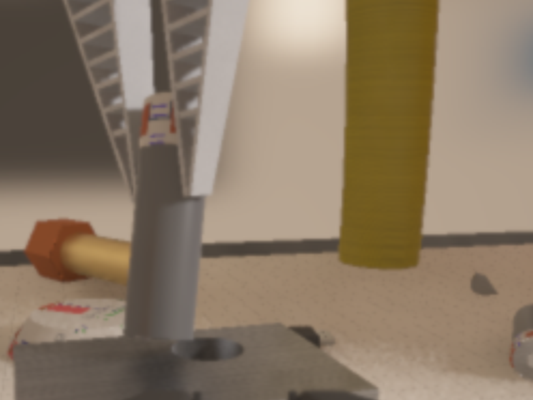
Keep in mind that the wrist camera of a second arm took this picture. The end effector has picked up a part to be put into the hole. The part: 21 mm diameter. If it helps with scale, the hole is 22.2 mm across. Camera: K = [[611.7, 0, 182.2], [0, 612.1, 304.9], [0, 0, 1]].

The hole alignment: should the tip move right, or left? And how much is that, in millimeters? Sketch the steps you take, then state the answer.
Tip at (157,338), hole at (207,348)
Gap along the axis ≈ 4.4 mm
Pushed straight in, it lands at (158,352)
Its miss has a component of 49.8 px left
Scale that way ≈ 3.32 px/mm
Offset = 49.8 / 3.32 = 15.0 mm
So: 15.0 mm right

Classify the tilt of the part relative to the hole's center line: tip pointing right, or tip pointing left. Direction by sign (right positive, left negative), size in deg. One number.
-5

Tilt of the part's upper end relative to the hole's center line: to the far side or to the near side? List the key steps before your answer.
If it were straight, the part would be seen about 72° from end-on
It's seen about 88° from end-on
Its upper end leans 88 - 72 = 16° to the far side, so its tip points to the near side
So: Far side

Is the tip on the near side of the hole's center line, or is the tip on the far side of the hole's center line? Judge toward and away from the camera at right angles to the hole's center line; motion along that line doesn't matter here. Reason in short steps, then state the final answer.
Tip at (157,338), hole at (207,348)
Gap along the axis ≈ 4.4 mm
Pushed straight in, it lands at (158,352)
Its miss has a component of 3.8 px to the near side
Scale that way ≈ 1.1 px/mm
Offset = 3.8 / 1.1 = 3.5 mm
So: Near side
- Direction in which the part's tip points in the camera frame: [-0.09, 1.00, -0.02]
